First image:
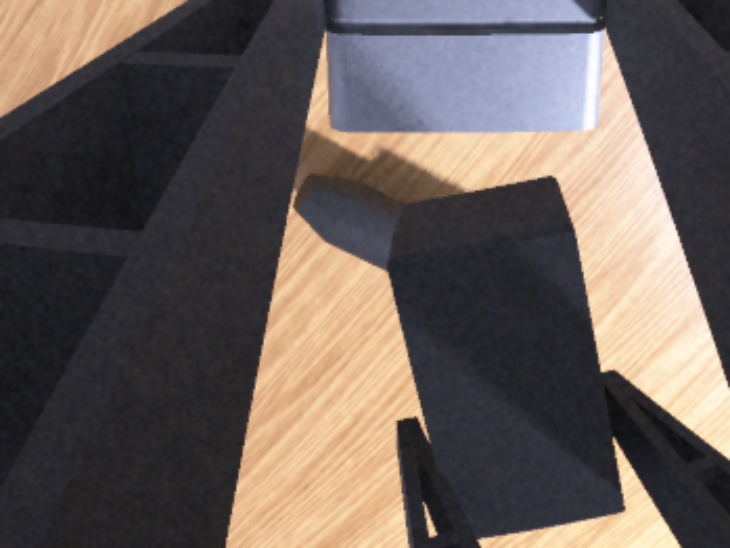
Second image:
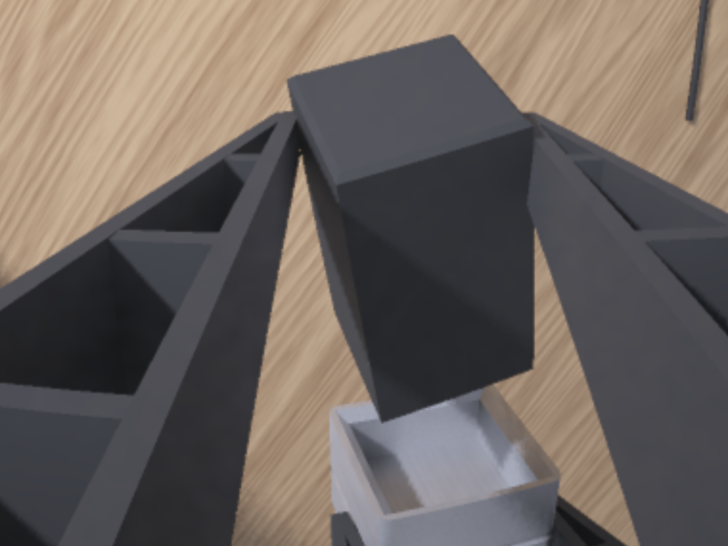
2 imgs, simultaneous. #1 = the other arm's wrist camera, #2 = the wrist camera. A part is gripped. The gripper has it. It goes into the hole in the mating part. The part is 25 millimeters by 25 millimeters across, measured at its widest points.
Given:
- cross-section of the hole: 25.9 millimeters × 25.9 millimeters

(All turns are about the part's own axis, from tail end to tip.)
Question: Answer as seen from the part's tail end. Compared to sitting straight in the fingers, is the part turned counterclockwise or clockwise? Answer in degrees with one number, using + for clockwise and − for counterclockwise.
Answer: -18

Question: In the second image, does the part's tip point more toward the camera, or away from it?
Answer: Away

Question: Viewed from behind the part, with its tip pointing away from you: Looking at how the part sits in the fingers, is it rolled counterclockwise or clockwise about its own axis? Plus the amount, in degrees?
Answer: Counterclockwise, 18°

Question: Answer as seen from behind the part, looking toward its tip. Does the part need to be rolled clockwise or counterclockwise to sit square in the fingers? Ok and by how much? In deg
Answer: Clockwise, 18°
